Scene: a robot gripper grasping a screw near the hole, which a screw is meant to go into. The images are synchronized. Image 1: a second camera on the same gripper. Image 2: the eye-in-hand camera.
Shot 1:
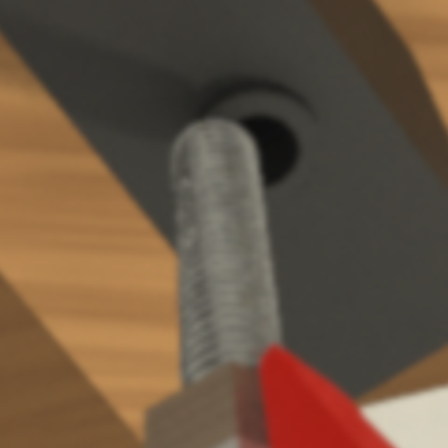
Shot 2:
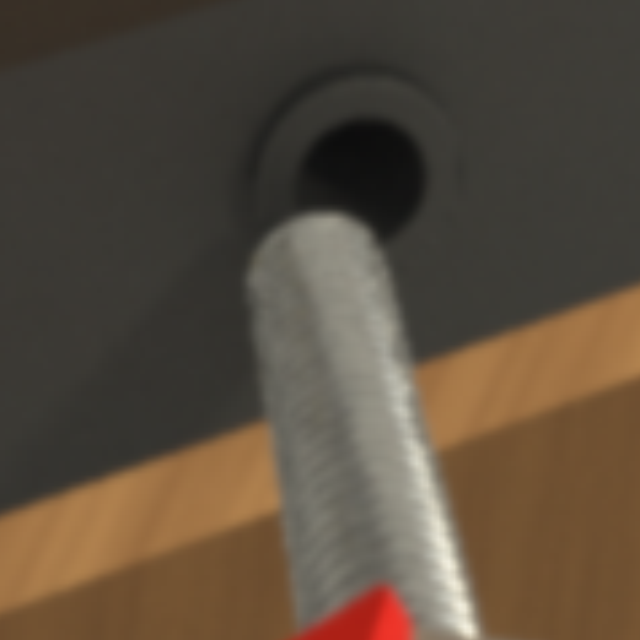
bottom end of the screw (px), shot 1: (214, 155)
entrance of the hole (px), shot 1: (258, 151)
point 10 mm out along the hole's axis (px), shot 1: (269, 203)
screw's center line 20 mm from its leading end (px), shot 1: (223, 266)
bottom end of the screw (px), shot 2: (315, 275)
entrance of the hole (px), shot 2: (361, 183)
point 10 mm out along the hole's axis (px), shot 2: (387, 253)
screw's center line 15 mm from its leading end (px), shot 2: (343, 407)
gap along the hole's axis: 3.7 mm
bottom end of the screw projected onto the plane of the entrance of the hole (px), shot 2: (307, 248)
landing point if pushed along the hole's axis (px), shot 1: (211, 137)

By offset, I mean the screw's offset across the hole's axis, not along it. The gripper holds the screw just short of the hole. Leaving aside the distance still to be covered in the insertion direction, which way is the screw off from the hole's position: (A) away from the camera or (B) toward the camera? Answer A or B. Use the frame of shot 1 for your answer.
B

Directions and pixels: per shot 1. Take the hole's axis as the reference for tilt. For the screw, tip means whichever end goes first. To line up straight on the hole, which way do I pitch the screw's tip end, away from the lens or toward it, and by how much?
Toward the lens, 2°

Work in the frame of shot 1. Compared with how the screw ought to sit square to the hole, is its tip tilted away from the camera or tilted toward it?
Away from the camera

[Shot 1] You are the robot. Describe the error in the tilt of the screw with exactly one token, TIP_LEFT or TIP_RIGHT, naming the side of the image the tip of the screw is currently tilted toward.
TIP_RIGHT

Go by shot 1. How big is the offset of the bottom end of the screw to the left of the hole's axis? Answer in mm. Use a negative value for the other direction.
5.2

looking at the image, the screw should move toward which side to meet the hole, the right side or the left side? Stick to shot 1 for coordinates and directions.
the right side

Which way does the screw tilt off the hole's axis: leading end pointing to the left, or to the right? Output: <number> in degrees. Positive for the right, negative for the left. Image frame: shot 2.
3

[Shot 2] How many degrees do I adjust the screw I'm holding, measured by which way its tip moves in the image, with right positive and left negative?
-3°
